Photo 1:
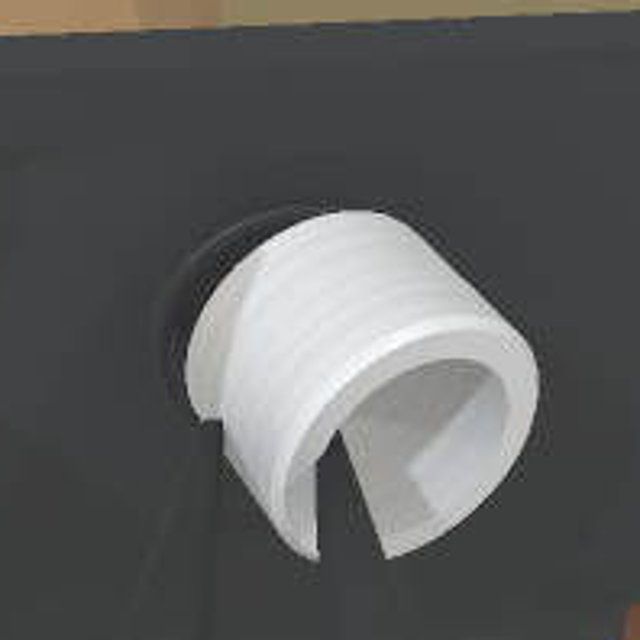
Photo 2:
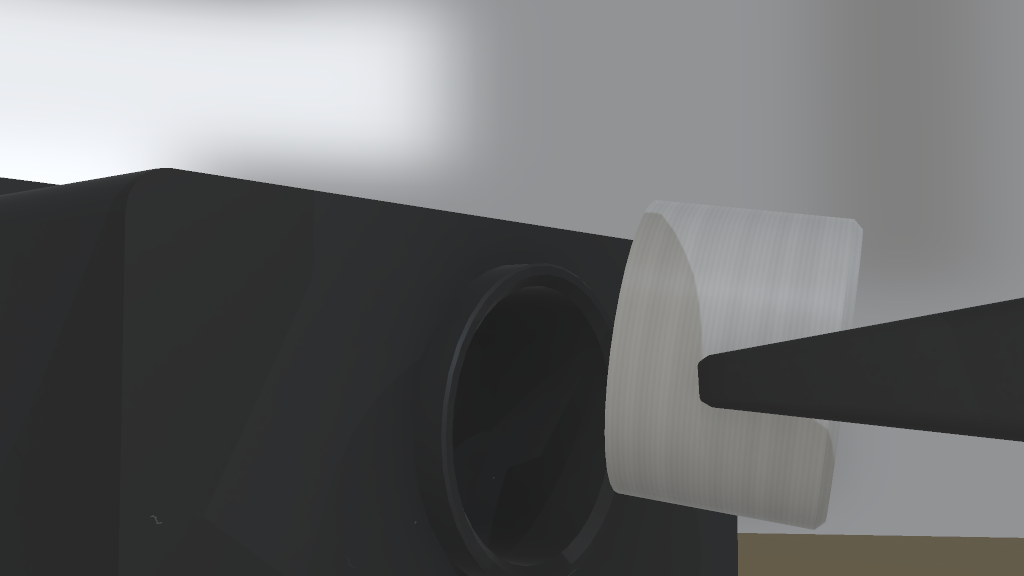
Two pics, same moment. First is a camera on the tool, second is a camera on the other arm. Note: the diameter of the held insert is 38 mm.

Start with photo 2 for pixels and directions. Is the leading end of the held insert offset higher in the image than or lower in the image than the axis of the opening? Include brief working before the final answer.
Leading end at (641, 346), opening at (549, 424)
Gap along the axis ≈ 15.2 mm
Pushed straight in, it lands at (545, 345)
Its miss has a component of 78.7 px toward the top of the picture
Scale that way ≈ 7.24 px/mm
Offset = 78.7 / 7.24 = 10.9 mm
So: Higher

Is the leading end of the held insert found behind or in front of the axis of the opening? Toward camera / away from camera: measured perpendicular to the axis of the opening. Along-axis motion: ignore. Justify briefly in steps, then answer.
Photo 2: leading end at (641, 346), opening at (549, 424)
Photo 1: leading end at (315, 333), opening at (302, 346)
Let g be the gap along the axis, d the offset away from photo 2's camera, and s the offset downward in photo 2
s ≈ -10.9 mm
In photo 2 it looks 11.4 mm out along the axis: 0.82 g + 0.57 d + 0.03 s = 11.4
In photo 1 it looks 2.2 mm across the axis (right is positive): 0.95 d - 0.33 s = 2.2
Solving: g = 15.3 mm, d = -1.5 mm
So: In front

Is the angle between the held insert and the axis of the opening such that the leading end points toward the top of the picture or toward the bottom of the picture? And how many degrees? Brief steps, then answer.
Leading end at (641, 346)
10 mm back along its center line: (719, 357)
If it were straight, that would be at (712, 346)
The difference has a component of 9.5 px toward the bottom of the picture
At about 8.0 px/mm, that's 9.5 / 8.0 = 1.2 mm
Its back end leans asin(1.2 / 10) = 7° that way, so its leading end points toward the top of the picture
So: 7 deg up

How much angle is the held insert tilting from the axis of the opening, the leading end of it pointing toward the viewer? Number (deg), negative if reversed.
20
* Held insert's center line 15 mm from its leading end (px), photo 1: (371, 400)
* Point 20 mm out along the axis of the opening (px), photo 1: (326, 421)
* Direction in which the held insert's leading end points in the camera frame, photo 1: [-0.45, -0.51, 0.73]
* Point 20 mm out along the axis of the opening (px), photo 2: (678, 432)
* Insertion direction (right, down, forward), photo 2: [-0.80, 0.03, 0.60]
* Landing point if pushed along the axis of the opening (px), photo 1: (297, 280)
